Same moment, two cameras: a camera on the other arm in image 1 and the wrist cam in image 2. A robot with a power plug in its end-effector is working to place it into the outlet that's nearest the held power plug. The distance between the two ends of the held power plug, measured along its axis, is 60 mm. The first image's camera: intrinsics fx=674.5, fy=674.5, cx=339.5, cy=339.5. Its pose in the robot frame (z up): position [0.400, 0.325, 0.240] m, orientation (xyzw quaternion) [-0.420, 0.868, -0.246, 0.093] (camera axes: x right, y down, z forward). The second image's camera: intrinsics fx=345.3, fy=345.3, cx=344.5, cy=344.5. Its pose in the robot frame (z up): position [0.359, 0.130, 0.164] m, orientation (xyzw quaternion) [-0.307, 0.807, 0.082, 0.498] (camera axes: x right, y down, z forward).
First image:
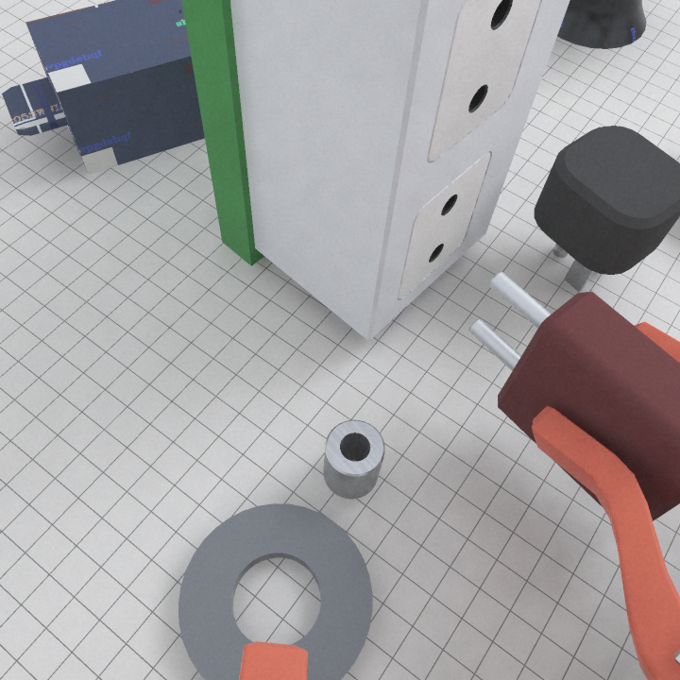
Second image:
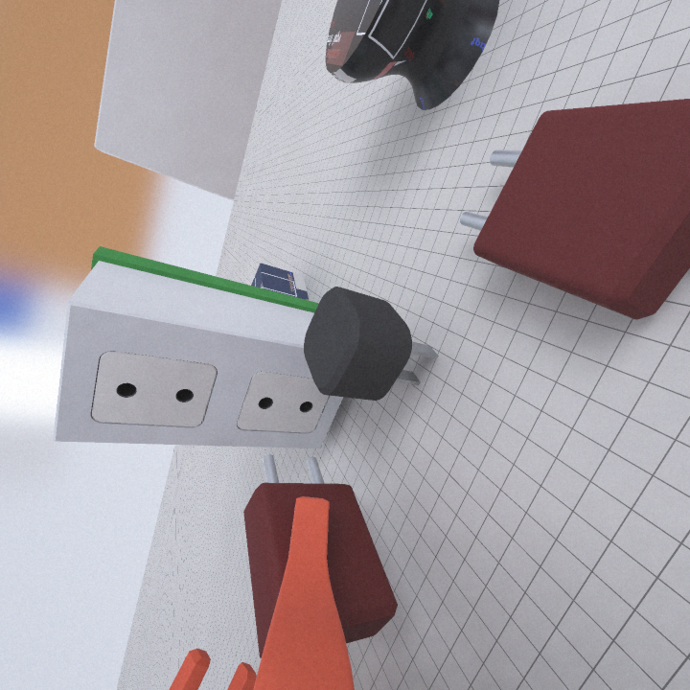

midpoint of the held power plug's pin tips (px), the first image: [483, 302]
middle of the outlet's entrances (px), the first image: [442, 230]
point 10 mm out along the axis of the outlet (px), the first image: [473, 252]
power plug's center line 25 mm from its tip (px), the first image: [563, 373]
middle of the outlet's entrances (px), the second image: [286, 405]
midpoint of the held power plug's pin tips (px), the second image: [290, 458]
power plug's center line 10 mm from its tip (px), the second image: [295, 479]
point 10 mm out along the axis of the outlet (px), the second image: [292, 419]
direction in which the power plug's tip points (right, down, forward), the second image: [-0.33, -0.55, 0.77]
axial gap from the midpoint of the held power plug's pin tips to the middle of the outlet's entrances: 2.12 cm
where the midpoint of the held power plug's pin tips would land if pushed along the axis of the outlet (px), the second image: [278, 424]
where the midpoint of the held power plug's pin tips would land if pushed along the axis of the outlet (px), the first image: [416, 252]

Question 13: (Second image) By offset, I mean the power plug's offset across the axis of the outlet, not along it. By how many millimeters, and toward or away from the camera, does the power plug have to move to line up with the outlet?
8.7 mm toward the camera.

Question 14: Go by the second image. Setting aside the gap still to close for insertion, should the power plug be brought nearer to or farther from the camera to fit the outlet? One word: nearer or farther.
nearer

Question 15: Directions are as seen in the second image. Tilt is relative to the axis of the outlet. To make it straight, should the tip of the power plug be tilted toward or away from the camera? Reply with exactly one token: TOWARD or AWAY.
AWAY

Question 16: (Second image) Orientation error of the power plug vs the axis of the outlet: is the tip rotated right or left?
right

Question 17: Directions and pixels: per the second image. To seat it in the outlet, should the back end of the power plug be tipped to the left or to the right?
right

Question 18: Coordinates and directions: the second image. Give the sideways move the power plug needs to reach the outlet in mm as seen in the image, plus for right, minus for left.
+5.9 mm

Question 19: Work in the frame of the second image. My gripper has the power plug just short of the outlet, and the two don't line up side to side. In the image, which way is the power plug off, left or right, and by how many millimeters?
Left, 5.9 mm

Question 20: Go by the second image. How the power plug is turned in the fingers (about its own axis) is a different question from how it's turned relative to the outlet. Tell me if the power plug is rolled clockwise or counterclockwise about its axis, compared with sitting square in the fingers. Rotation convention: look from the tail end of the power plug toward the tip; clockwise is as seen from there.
clockwise

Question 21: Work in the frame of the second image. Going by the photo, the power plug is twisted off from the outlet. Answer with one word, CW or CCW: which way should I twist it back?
CCW

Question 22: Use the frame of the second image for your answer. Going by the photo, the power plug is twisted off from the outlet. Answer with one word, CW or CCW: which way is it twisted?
CW
